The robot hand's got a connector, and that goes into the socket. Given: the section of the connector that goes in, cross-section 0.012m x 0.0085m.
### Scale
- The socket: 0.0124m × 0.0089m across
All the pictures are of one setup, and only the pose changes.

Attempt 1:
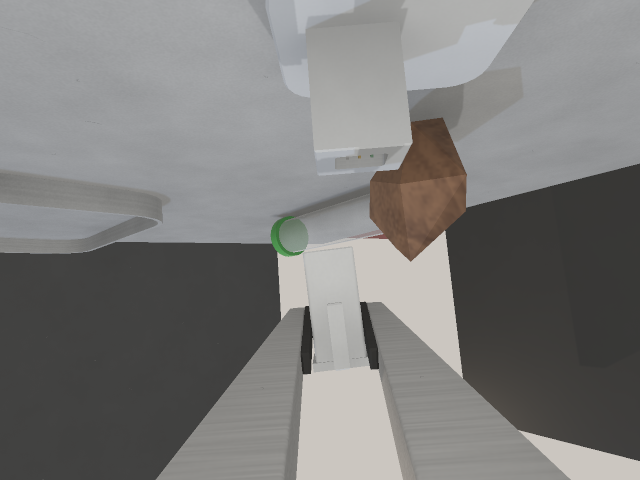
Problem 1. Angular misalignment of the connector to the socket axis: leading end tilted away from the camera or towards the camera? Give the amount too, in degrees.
6° towards
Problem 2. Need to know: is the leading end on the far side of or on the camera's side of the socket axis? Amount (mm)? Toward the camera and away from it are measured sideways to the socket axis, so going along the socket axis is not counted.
4.2 mm to the far side
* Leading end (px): (327, 249)
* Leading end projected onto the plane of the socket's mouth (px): (321, 170)
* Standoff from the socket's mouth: 20.0 mm

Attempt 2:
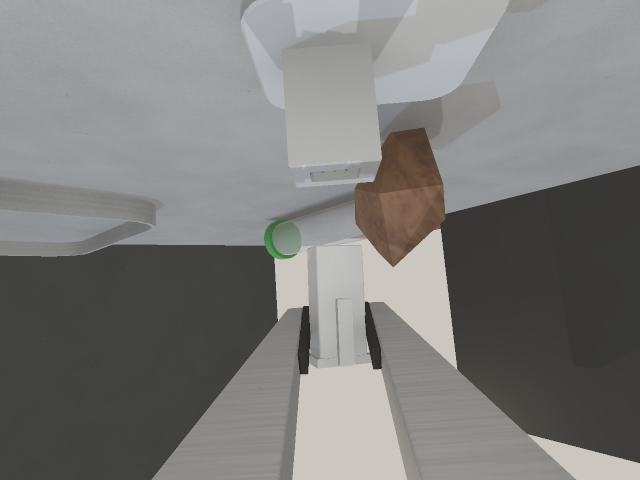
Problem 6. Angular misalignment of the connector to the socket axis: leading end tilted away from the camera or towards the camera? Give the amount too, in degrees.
1° towards
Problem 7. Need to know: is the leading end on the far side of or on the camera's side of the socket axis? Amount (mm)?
1.3 mm to the far side
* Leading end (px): (334, 246)
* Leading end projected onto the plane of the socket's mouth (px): (328, 177)
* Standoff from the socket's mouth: 17.9 mm
